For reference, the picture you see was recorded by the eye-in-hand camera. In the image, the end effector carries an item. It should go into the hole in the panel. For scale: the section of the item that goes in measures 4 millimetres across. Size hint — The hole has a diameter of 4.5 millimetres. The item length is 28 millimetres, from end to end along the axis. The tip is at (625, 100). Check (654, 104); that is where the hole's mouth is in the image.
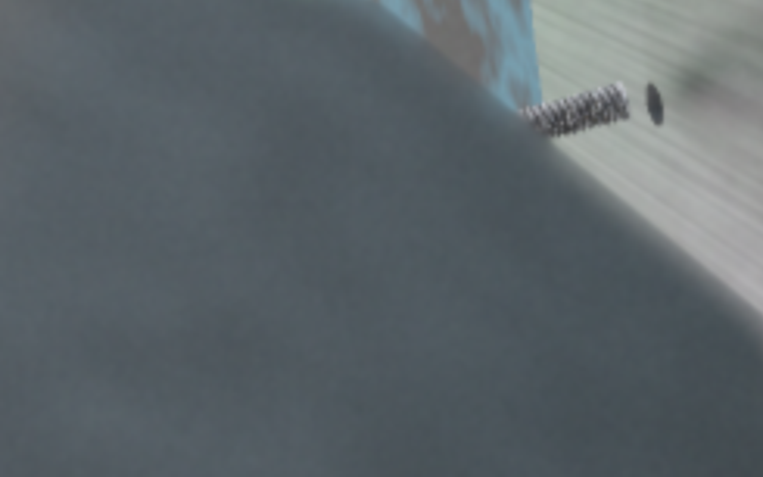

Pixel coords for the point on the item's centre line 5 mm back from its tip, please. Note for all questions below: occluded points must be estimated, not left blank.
(576, 113)

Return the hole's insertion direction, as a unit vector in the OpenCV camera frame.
[0.93, -0.19, 0.31]

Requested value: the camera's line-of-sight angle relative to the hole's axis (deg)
70°

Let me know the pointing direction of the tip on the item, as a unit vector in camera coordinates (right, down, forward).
[0.95, -0.25, 0.16]

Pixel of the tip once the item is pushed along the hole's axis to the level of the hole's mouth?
(653, 94)

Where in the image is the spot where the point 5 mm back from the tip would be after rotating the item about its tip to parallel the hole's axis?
(577, 110)

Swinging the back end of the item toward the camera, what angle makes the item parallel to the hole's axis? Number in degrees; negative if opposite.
9

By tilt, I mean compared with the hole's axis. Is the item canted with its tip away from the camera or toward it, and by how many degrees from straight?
Tip toward the camera, 9°

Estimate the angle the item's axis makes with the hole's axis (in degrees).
9°

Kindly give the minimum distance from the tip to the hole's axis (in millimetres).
1.1 mm
